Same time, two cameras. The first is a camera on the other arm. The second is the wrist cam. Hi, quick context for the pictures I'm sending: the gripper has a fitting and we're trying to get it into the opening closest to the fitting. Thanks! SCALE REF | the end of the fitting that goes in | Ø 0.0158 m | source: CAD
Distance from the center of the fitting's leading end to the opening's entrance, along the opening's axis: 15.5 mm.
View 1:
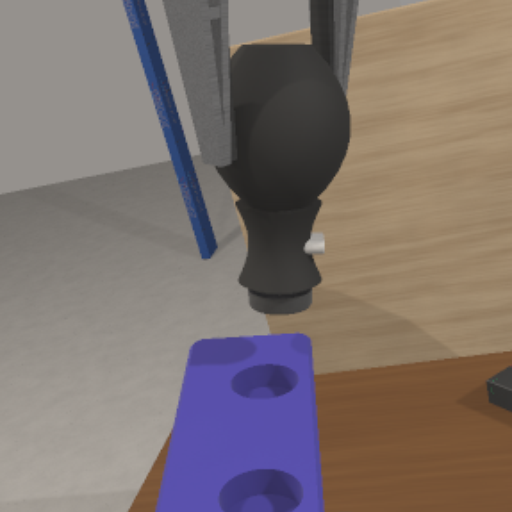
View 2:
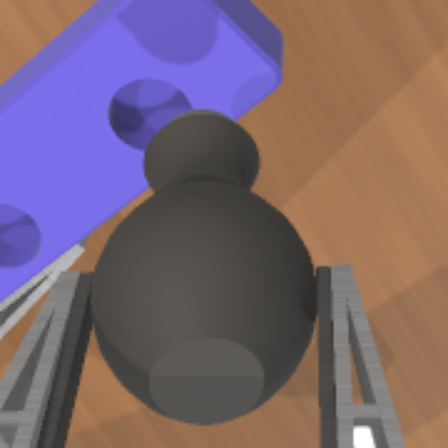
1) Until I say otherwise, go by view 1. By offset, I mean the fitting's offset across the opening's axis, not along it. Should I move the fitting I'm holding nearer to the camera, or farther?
I should move it nearer.
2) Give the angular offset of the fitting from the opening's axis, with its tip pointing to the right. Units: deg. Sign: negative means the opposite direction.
-3
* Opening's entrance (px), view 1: (264, 381)
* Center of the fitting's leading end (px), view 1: (280, 304)
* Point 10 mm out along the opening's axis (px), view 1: (261, 345)
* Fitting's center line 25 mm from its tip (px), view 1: (278, 204)
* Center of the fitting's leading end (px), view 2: (201, 144)
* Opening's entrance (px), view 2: (150, 116)
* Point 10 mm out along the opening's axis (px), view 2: (144, 143)
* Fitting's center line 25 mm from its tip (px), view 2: (203, 226)
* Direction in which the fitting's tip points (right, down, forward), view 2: [-0.08, -0.45, 0.89]
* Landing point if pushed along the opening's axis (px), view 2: (208, 101)
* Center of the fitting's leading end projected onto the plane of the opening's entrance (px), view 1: (284, 358)
